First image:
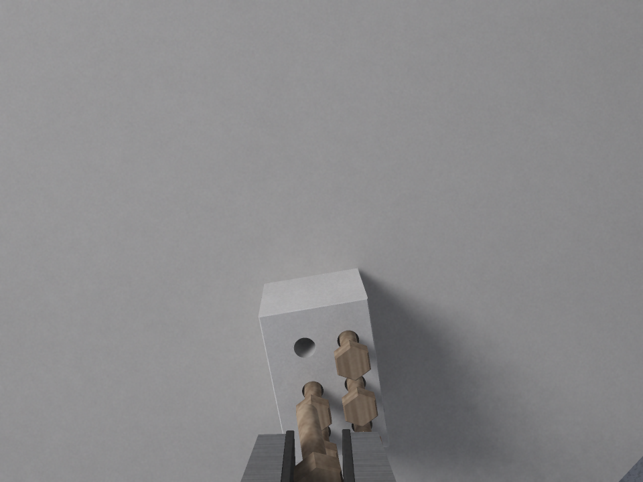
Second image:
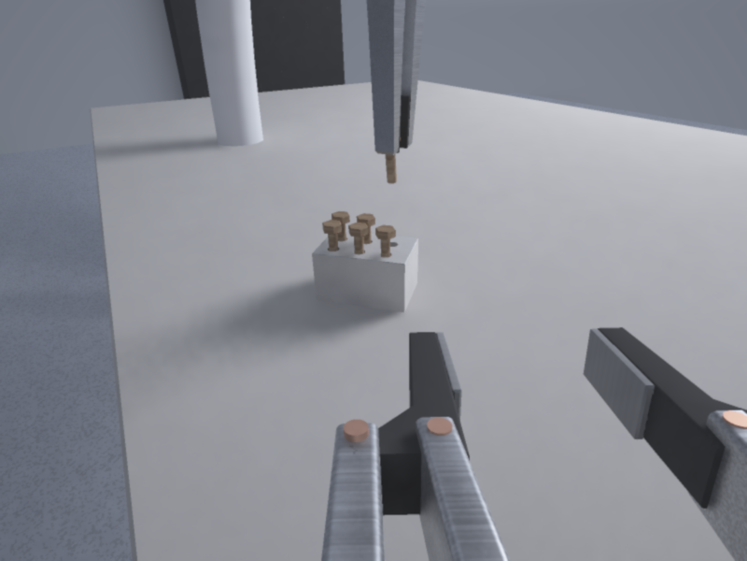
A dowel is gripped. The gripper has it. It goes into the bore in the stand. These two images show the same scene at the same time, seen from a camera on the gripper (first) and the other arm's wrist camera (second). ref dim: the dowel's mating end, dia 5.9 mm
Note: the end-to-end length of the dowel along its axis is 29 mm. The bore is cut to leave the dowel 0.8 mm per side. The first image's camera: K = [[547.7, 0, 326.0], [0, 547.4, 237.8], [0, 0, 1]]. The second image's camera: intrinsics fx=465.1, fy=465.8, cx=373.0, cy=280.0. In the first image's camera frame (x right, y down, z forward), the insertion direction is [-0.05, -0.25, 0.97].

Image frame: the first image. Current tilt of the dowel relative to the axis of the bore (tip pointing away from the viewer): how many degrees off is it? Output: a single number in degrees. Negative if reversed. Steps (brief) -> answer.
Tip at (306, 412)
20 mm back along its center line: (315, 461)
If it were straight, that would be at (307, 459)
The difference has a component of 2.0 px away from the viewer
At about 3.64 px/mm, that's 2.0 / 3.64 = 0.5 mm
Its back end leans asin(0.5 / 20) = 1° that way, so its tip points toward the viewer
Answer: -1
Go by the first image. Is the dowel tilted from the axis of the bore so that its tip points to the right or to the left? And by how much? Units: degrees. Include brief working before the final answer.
Tip at (306, 412)
20 mm back along its center line: (315, 461)
If it were straight, that would be at (307, 459)
The difference has a component of 7.4 px to the right
At about 4.21 px/mm, that's 7.4 / 4.21 = 1.8 mm
Its back end leans asin(1.8 / 20) = 5° that way, so its tip points to the left
Answer: Left, 5°
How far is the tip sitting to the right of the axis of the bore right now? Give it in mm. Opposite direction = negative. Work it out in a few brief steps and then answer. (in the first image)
Tip at (306, 412), bore at (304, 347)
Gap along the axis ≈ 40.4 mm
Pushed straight in, it lands at (305, 347)
Its miss has a component of 0.2 px to the right
Scale that way ≈ 2.91 px/mm
Offset = 0.2 / 2.91 = 0.1 mm
Answer: 0.1
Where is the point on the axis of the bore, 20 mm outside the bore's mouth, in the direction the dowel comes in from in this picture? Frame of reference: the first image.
(305, 376)
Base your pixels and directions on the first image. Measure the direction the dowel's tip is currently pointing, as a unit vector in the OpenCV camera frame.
[-0.14, -0.27, 0.95]
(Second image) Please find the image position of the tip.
(392, 182)
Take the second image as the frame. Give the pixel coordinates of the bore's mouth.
(392, 244)
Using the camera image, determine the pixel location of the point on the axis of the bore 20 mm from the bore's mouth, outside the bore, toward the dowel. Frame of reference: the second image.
(391, 214)
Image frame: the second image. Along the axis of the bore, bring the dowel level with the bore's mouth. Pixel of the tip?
(392, 244)
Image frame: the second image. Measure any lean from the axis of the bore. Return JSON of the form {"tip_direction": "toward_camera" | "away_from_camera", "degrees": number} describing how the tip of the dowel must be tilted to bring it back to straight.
{"tip_direction": "toward_camera", "degrees": 4}
